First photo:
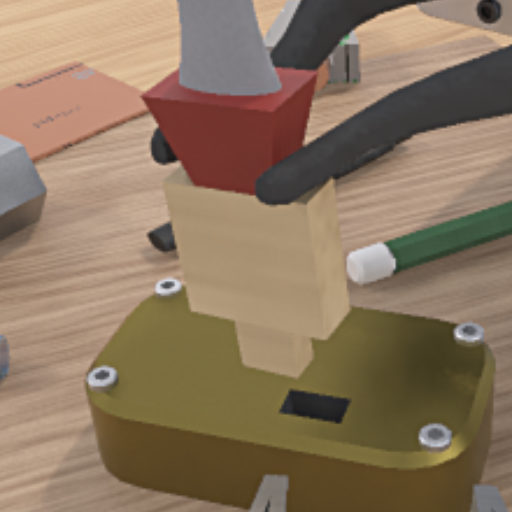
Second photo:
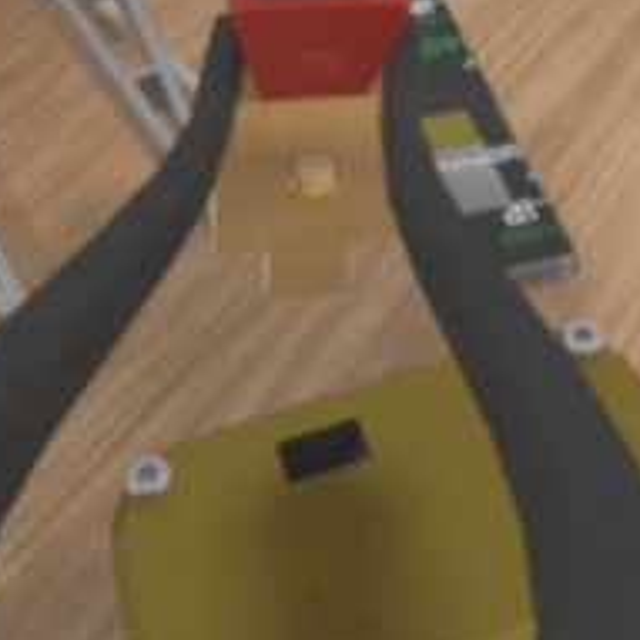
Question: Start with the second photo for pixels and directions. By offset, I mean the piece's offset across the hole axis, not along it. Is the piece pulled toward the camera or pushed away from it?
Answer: pushed
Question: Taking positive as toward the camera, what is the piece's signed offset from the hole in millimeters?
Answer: -10 mm
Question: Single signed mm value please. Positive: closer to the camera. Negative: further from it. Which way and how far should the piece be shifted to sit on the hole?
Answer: 10
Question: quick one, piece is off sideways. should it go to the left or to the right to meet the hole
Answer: to the right
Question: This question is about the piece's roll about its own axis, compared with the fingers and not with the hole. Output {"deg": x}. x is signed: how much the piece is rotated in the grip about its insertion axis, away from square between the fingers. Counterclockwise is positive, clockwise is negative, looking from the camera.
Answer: {"deg": 11.1}
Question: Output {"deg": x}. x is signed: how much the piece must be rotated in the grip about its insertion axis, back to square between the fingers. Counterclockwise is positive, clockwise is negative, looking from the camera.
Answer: {"deg": -11.1}
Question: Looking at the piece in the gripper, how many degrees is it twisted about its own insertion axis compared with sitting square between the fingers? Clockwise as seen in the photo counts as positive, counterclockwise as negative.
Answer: -11.1°
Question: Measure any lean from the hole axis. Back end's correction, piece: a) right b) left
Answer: b
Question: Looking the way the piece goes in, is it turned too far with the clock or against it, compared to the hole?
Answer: With it
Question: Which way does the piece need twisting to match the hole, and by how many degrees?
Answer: Counterclockwise, 9.9°
